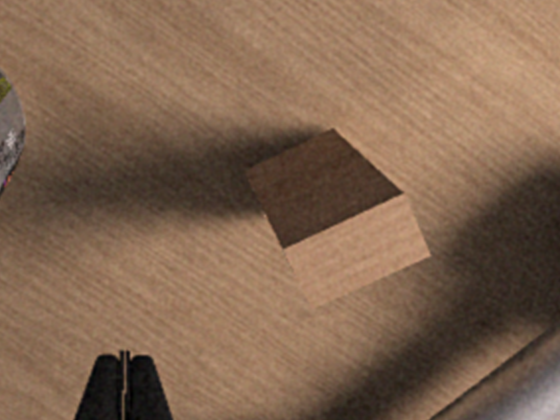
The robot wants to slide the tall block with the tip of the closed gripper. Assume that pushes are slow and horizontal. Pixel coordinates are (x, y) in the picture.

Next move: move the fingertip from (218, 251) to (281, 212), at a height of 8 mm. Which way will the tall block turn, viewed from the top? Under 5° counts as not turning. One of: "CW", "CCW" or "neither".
CCW

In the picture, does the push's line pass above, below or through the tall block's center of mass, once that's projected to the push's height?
Below it

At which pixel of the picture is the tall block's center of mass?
(323, 207)

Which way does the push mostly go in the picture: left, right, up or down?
right
